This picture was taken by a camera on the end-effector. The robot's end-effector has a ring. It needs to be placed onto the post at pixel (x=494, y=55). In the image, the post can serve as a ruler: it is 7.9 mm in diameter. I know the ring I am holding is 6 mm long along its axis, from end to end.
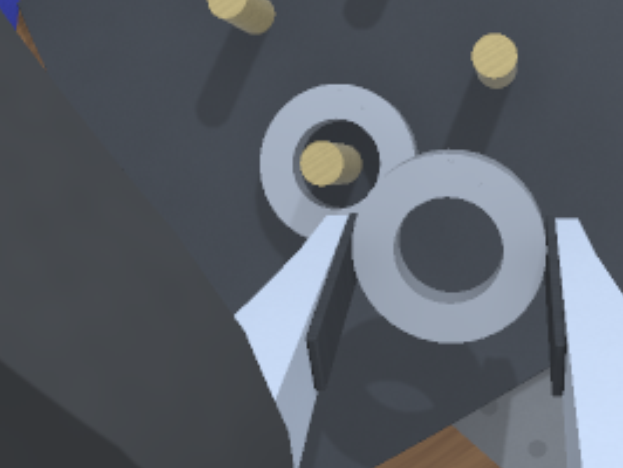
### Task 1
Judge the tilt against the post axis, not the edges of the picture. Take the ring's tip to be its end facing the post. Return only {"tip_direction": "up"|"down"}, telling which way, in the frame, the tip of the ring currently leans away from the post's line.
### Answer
{"tip_direction": "up"}
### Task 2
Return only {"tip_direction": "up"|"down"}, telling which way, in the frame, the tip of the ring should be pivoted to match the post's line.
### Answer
{"tip_direction": "down"}
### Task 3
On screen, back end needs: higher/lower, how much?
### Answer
Higher, 9°
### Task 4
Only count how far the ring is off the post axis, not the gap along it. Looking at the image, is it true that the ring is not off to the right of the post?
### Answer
Yes
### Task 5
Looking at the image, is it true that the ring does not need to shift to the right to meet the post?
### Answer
No
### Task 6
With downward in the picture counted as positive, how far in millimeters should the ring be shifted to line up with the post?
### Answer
-32.0 mm
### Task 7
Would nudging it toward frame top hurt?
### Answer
No
